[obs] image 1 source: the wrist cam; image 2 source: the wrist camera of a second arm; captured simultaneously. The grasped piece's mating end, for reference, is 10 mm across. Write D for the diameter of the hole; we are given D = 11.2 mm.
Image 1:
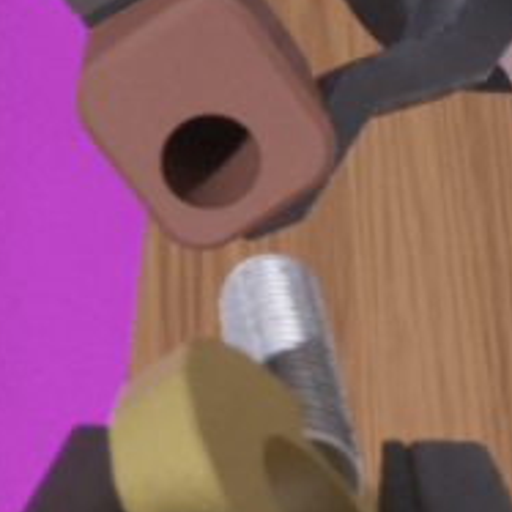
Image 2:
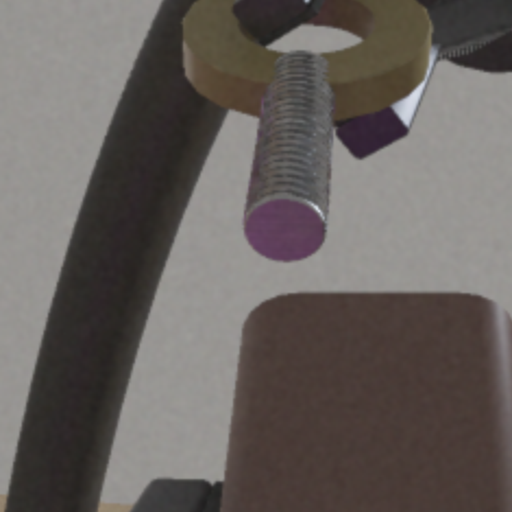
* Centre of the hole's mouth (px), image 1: [210, 162]
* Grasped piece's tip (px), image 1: [270, 298]
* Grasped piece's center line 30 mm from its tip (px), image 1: [295, 458]
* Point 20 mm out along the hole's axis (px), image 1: [217, 229]
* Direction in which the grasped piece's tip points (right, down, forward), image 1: [-0.08, -0.37, 0.93]
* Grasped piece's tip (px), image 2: [284, 231]
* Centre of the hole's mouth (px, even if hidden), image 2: [345, 383]
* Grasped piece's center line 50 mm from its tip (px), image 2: [308, 28]
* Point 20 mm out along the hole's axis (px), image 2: [348, 256]
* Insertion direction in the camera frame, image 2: [0.00, 0.66, -0.75]
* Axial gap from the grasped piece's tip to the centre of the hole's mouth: 24 mm
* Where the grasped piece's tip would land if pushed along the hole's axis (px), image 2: [270, 378]
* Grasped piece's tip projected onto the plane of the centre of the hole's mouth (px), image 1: [254, 210]
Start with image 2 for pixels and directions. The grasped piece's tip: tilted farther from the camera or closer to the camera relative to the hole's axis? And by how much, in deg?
0 degrees
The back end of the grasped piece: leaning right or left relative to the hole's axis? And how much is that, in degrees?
0 degrees
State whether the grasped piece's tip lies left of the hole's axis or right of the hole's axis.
Left
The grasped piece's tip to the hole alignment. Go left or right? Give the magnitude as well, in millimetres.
Right, 8 mm
